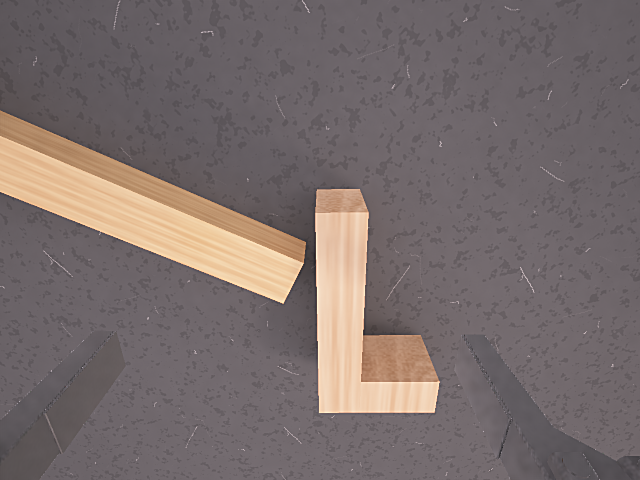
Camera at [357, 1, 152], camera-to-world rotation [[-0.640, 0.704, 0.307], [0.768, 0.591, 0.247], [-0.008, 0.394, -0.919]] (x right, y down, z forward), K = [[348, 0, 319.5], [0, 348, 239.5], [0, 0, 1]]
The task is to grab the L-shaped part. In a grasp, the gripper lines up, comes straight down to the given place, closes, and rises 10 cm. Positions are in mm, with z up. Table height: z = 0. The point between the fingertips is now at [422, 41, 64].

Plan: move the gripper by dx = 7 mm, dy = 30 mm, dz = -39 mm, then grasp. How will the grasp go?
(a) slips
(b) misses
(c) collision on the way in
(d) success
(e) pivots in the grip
d

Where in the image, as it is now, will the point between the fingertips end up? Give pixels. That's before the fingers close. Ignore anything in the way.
[340, 334]

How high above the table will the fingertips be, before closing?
25 mm

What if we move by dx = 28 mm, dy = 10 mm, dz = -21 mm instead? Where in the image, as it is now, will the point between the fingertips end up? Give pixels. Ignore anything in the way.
[270, 370]
